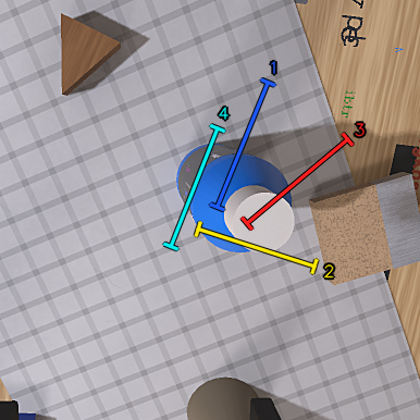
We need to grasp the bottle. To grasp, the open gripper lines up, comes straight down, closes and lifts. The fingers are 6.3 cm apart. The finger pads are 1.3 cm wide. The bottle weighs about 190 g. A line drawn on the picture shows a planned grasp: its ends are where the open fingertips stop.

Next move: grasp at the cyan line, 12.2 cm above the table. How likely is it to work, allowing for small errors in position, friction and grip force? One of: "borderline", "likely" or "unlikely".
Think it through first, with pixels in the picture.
Open fingertips: (170, 246) and (217, 128)
Way in: clear.
Between the pads: nothing. They close 1.0 cm to the side of it.
Answer: unlikely
